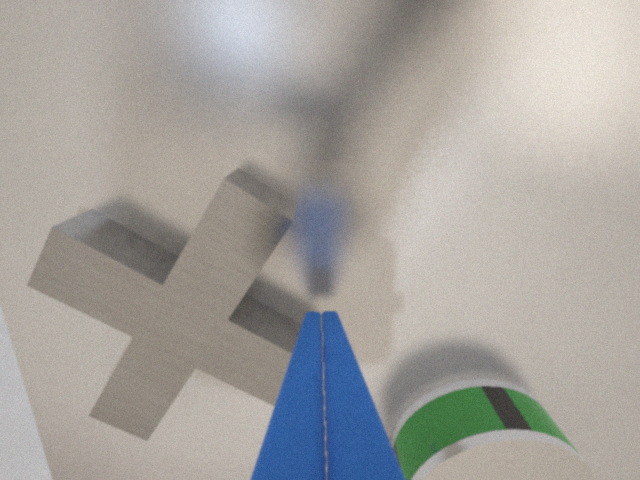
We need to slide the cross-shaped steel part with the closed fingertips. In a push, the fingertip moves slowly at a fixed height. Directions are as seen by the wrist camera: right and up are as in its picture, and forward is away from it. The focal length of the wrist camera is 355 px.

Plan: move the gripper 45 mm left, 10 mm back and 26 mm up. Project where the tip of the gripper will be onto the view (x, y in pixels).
(203, 266)

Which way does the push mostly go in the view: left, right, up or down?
left

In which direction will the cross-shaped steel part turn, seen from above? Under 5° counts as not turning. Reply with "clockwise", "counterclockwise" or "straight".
counterclockwise

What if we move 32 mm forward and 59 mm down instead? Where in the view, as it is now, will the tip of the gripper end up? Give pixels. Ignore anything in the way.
(321, 429)
